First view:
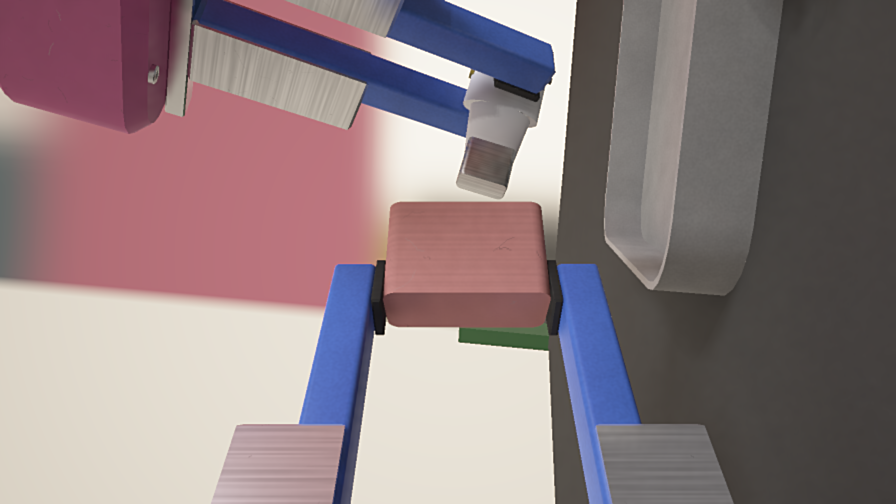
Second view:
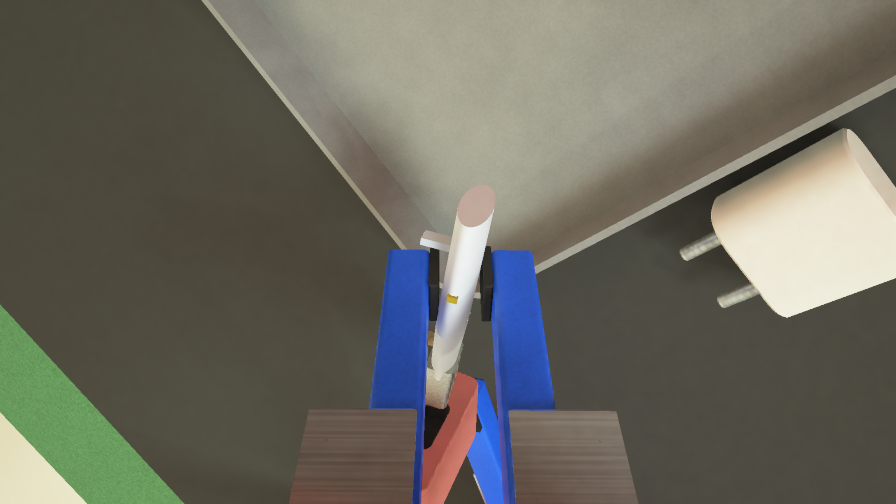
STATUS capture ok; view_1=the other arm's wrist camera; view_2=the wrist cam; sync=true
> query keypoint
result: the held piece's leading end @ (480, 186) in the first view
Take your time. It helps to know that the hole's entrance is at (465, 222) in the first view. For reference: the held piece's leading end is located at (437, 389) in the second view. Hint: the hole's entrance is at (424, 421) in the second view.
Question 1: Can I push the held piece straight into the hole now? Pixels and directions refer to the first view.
Not yet. Swing the held piece's tail end 14 degrees left and 4 degrees farther from the camera, pivoting on its leading end. Roll it 11 degrees clockwise, as seen from its tail end. Shift the held piece 4.7 mm left and 1.9 mm farther from the camera. Then guide it straight in.
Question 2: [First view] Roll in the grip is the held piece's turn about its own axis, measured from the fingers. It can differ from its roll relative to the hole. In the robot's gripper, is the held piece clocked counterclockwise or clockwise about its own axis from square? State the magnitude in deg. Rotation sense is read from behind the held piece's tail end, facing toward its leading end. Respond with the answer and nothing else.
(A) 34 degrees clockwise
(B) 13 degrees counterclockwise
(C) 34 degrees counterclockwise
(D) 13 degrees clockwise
D
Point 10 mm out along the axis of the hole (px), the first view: (464, 194)
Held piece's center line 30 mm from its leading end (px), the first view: (501, 109)
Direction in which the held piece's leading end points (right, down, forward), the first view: [-0.23, 0.85, -0.47]
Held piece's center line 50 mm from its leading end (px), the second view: (469, 239)
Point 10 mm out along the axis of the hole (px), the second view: (423, 401)
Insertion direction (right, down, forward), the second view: [-0.01, 0.74, 0.67]
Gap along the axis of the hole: 11.0 mm
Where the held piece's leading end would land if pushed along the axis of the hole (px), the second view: (438, 411)
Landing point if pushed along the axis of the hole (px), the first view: (481, 217)
